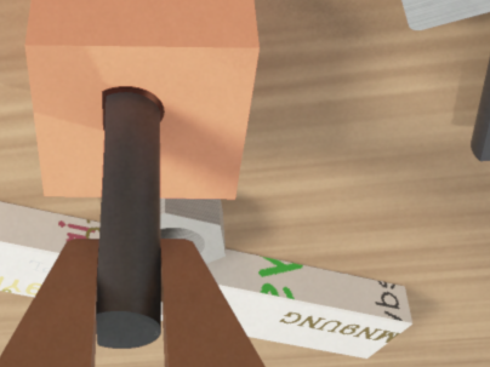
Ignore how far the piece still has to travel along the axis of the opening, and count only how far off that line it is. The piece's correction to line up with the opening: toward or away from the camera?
Toward

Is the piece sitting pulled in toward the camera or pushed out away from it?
Pushed out away from the camera, 0.8 mm.

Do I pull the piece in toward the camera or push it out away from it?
Pull it in toward the camera, 0.8 mm.
